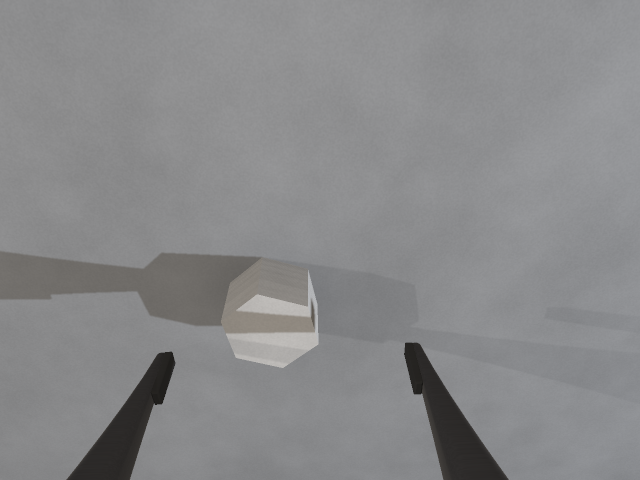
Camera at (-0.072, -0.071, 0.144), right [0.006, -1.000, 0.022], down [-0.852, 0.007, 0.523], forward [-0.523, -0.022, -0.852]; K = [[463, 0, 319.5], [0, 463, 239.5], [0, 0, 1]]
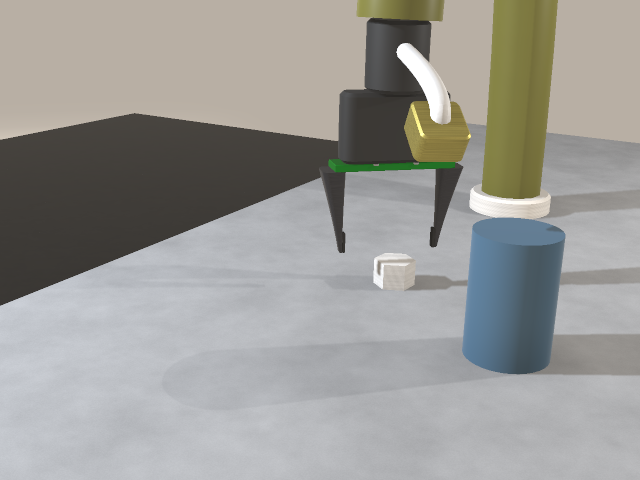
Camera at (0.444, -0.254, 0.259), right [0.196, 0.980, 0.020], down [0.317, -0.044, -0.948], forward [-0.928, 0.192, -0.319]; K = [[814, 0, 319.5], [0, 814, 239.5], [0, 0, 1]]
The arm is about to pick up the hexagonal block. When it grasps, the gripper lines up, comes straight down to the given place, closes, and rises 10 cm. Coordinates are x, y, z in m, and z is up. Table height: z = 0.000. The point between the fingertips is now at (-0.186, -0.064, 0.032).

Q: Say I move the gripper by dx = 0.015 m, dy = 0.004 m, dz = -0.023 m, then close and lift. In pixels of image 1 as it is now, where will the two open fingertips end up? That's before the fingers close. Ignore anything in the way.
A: (171, 279) and (386, 271)

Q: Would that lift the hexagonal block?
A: No.

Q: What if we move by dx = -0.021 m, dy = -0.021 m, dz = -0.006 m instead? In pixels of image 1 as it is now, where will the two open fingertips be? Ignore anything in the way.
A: (245, 385) and (453, 377)

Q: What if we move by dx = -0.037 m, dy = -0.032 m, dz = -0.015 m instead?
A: (276, 393) and (466, 385)

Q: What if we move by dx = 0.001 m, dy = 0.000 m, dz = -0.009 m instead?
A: (180, 336) and (400, 328)
